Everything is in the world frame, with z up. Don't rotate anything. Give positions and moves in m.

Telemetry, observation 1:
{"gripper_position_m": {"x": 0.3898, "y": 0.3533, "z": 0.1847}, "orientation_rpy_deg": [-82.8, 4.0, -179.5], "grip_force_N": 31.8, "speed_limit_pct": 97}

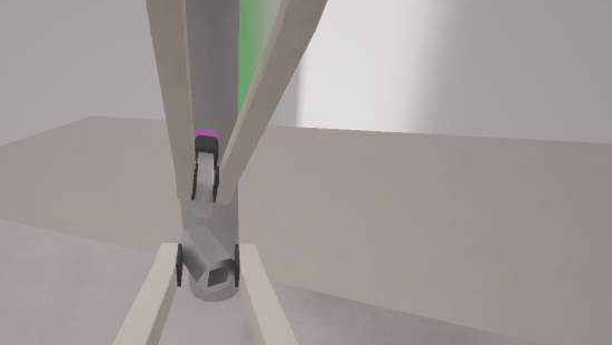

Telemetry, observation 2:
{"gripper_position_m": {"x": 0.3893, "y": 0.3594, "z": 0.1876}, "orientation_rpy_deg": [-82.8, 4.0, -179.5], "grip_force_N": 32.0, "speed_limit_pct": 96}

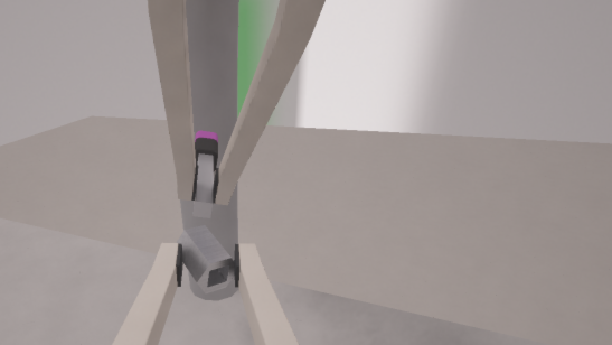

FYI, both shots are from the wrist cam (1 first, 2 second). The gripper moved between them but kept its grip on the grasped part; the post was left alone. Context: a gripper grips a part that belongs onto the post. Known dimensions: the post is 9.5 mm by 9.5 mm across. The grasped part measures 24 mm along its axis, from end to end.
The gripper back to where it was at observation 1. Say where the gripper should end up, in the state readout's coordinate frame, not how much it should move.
{"x": 0.3898, "y": 0.3533, "z": 0.1847}
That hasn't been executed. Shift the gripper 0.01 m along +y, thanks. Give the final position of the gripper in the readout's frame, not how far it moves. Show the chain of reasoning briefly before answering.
Now at {"x": 0.3893, "y": 0.3594, "z": 0.1876}
Move by {"x": 0.0000, "y": 0.0100, "z": 0.0000}
x: 0.3893 + 0.0000 = 0.3893
y: 0.3594 + 0.0100 = 0.3694
z: 0.1876 + 0.0000 = 0.1876
Final answer: {"x": 0.3893, "y": 0.3694, "z": 0.1876}
